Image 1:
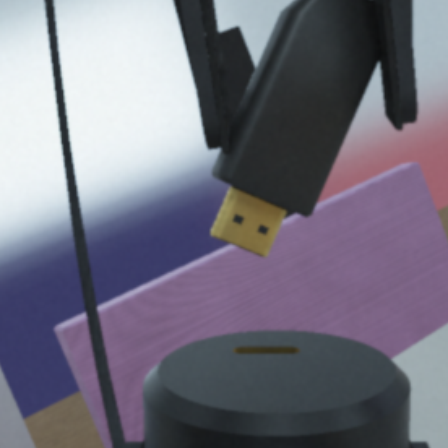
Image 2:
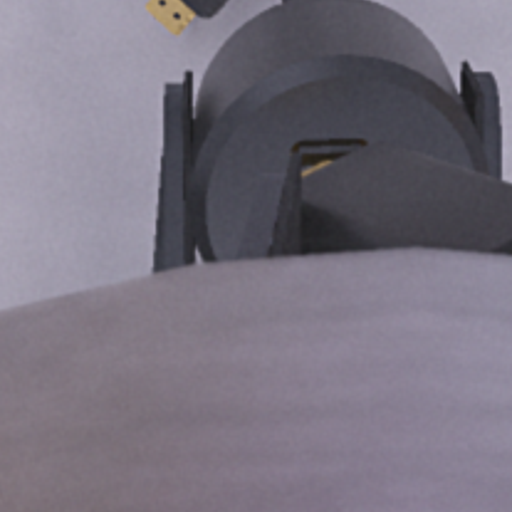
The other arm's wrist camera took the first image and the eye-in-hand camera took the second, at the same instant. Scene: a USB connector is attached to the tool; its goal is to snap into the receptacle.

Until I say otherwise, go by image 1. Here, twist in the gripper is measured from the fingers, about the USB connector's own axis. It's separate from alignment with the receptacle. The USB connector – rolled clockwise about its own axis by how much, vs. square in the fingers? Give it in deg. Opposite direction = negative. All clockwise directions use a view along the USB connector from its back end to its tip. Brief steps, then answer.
Across its tip, its midline runs from [210, 234] to [265, 257]
Square in the fingers, that would run from [209, 233] to [266, 259]
So it's rolled about 19° anticlockwise
Answer: -19
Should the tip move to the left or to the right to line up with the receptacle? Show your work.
Tip at [238, 246], receptacle at [266, 350]
Gap along the axis ≈ 13.5 mm
Pushed straight in, it lands at [238, 345]
Its miss has a component of 27.6 px to the left
Scale that way ≈ 7.58 px/mm
Offset = 27.6 / 7.58 = 3.6 mm
Answer: Right
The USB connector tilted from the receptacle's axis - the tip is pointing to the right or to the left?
Left
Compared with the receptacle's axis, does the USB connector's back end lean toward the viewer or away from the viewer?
Away
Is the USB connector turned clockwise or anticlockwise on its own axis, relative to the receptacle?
Anticlockwise
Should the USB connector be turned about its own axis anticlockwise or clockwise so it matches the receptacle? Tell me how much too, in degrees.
15° clockwise
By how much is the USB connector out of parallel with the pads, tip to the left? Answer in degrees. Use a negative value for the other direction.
31
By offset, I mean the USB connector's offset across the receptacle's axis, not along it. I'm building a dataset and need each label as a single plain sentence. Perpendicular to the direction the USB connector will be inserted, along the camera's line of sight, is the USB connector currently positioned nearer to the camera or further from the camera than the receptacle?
It is positioned further from the camera.
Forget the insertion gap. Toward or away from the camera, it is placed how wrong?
Too far away from the camera
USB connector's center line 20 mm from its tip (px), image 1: [299, 105]
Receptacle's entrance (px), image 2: [330, 152]
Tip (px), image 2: [303, 185]
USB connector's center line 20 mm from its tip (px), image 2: [405, 227]
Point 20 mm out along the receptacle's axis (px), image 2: [345, 229]
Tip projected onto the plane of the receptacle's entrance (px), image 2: [296, 136]
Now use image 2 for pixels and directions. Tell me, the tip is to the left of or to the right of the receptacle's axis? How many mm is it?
3.4 mm left
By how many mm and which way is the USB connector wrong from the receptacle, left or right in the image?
3.4 mm left
